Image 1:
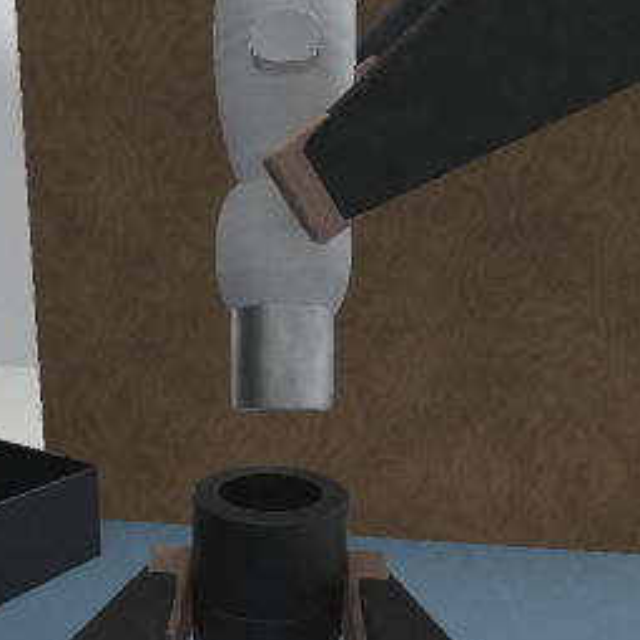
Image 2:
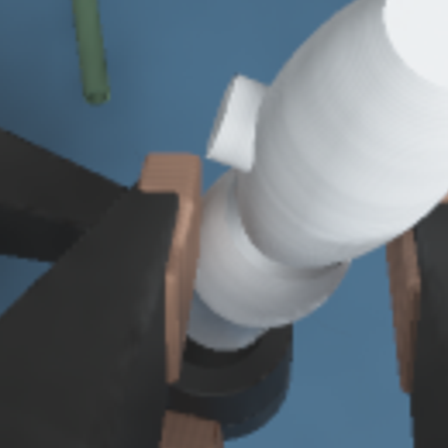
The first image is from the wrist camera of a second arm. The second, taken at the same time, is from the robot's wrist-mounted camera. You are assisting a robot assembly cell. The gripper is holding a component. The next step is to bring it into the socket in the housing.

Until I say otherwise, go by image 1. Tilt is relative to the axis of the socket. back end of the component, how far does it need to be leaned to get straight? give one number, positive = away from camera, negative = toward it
-18°
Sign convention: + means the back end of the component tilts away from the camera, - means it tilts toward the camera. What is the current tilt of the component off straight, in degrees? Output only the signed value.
+18
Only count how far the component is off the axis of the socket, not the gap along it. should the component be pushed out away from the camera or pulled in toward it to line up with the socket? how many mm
pulled in toward the camera, 1.9 mm
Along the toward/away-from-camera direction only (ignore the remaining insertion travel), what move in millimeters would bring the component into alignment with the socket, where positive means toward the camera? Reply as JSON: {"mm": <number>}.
{"mm": 1.9}
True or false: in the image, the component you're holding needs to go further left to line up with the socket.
True
